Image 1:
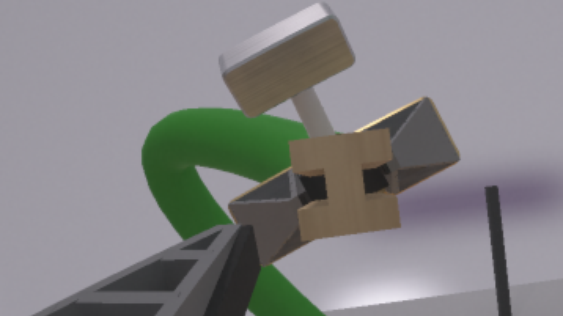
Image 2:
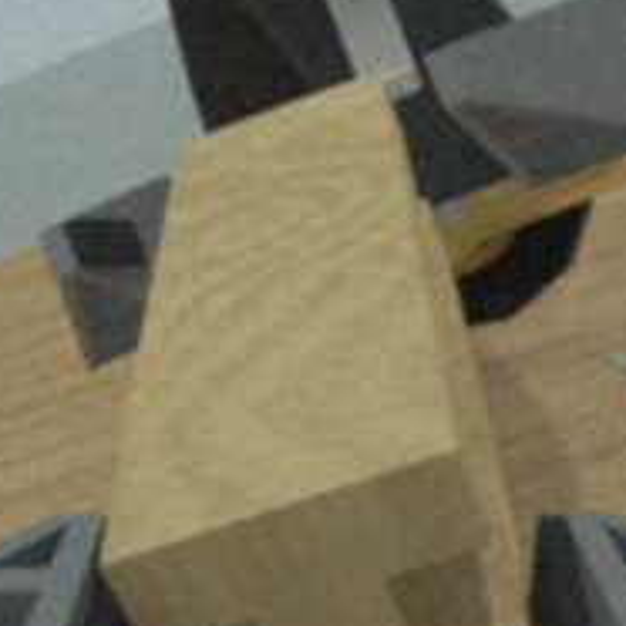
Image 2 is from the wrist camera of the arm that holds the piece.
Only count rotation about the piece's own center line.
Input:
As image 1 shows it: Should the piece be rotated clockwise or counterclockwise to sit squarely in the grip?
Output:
Counterclockwise
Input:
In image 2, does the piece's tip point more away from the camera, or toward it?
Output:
Away
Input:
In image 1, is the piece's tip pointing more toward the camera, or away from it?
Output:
Toward
